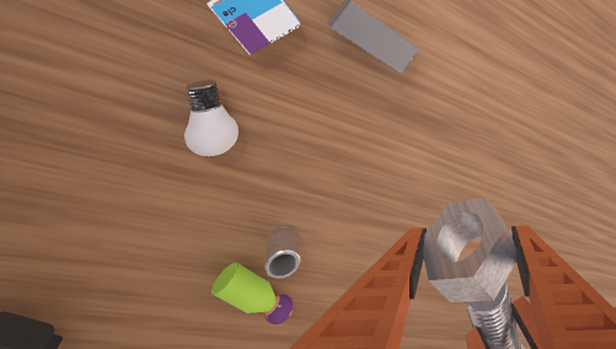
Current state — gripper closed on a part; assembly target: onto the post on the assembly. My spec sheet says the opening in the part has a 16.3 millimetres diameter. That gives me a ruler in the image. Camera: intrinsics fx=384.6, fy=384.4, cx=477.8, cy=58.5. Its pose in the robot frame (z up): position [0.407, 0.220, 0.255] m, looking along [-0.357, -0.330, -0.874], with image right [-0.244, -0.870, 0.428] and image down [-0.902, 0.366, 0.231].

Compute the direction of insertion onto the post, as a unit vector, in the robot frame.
[-0.98, 0.00, -0.18]

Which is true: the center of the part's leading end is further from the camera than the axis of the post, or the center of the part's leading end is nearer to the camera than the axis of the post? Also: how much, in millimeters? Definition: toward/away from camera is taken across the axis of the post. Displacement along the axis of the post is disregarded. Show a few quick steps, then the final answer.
Leading end at (478, 259), post at (484, 288)
Gap along the axis ≈ 14.3 mm
Pushed straight on, it lands at (485, 283)
Its miss has a component of 4.4 px further from the camera
Scale that way ≈ 2.92 px/mm
Offset = 4.4 / 2.92 = 1.5 mm
Answer: further, 1.5 mm

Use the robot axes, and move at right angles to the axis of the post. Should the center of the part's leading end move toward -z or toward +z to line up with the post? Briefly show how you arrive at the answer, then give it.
Move to the right ≈ -0.8 mm, along [-0.04, -0.97, 0.22]
Move further from the camera ≈ -1.5 mm, along [0.17, -0.23, -0.96]
z: -0.8 × 0.22 + -1.5 × -0.96 = 1.3 mm
Answer: +z

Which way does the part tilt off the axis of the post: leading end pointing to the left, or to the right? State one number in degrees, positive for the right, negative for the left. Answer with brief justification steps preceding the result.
Leading end at (478, 259)
10 mm back along its center line: (464, 242)
If it were straight, that would be at (473, 240)
The difference has a component of 8.9 px to the left
At about 3.24 px/mm, that's 8.9 / 3.24 = 2.7 mm
Its tail end leans asin(2.7 / 10) = 16° that way, so its leading end points to the right
Answer: +16

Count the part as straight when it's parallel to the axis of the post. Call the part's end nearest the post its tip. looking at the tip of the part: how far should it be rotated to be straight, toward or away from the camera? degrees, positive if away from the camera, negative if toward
+5°

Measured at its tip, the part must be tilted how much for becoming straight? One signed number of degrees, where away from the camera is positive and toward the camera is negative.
+5°

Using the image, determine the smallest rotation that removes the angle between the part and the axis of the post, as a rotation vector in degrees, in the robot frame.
[3, -8, -14]

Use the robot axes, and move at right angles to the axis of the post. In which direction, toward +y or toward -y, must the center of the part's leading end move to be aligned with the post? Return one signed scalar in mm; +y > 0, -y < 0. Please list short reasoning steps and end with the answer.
Move to the right ≈ -0.8 mm, along [-0.04, -0.97, 0.22]
Move further from the camera ≈ -1.5 mm, along [0.17, -0.23, -0.96]
y: -0.8 × -0.97 + -1.5 × -0.23 = 1.1 mm
Answer: +1.1

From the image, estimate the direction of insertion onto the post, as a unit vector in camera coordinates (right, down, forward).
[0.16, 0.85, 0.51]
